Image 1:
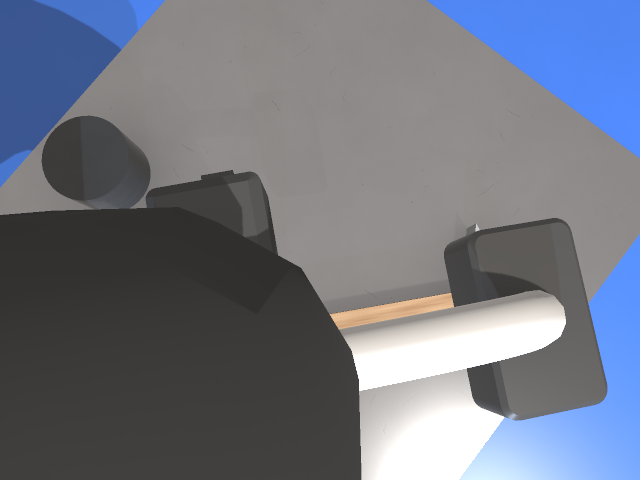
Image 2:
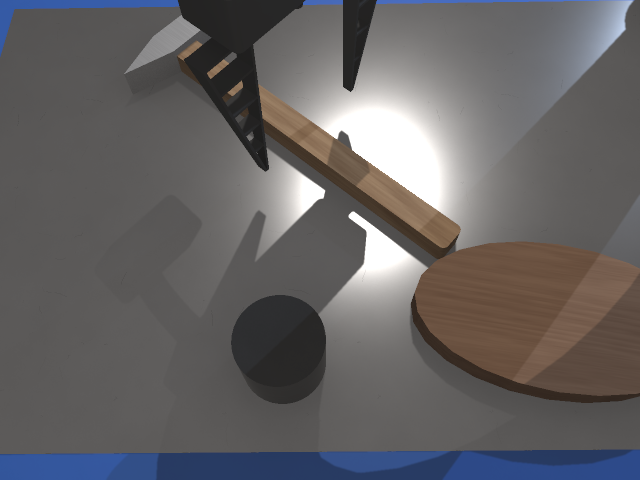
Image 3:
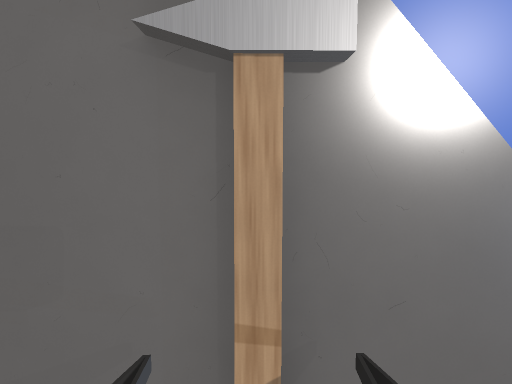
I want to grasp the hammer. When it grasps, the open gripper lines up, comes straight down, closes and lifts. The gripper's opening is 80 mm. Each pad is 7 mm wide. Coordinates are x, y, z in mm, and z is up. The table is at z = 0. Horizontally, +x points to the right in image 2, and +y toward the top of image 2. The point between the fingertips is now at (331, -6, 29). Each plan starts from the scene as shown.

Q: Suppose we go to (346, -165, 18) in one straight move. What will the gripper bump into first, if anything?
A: The cylinder

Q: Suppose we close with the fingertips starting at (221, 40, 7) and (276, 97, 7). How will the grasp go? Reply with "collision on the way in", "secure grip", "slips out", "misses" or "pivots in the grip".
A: secure grip

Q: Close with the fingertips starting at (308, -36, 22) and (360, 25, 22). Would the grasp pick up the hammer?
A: No
